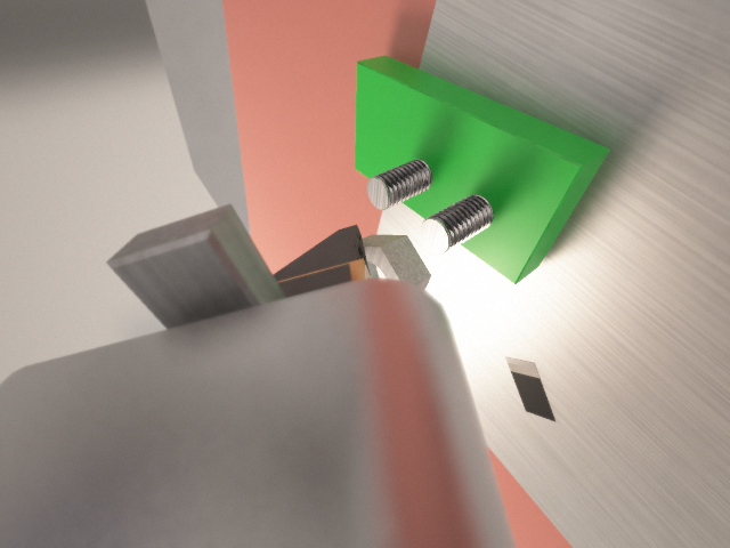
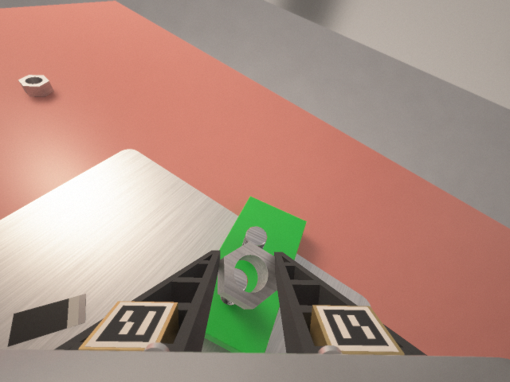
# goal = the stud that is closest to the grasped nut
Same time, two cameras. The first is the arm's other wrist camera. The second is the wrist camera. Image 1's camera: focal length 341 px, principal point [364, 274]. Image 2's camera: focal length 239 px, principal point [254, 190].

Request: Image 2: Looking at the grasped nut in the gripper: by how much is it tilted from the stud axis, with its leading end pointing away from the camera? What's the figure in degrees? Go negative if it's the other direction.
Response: +8
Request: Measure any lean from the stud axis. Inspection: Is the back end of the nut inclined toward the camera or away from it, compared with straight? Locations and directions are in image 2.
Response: The back end is inclined 8° toward the camera.
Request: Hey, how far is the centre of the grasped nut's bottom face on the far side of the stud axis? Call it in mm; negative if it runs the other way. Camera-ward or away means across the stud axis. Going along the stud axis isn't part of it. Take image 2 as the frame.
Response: -6.9
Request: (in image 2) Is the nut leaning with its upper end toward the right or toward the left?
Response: Its upper end is leaning toward the right.
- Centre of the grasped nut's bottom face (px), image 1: [395, 271]
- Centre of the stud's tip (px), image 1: [434, 236]
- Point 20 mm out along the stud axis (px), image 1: [396, 258]
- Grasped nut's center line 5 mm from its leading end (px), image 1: [385, 276]
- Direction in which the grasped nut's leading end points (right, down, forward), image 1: [0.67, -0.34, 0.66]
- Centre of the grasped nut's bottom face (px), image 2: [242, 276]
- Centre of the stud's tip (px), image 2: [235, 280]
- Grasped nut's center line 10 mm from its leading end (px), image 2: [248, 274]
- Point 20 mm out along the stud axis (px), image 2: [239, 267]
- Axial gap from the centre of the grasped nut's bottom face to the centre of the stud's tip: 27.3 mm
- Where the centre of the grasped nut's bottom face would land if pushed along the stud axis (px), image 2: [235, 292]
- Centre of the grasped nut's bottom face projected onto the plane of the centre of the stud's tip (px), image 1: [448, 239]
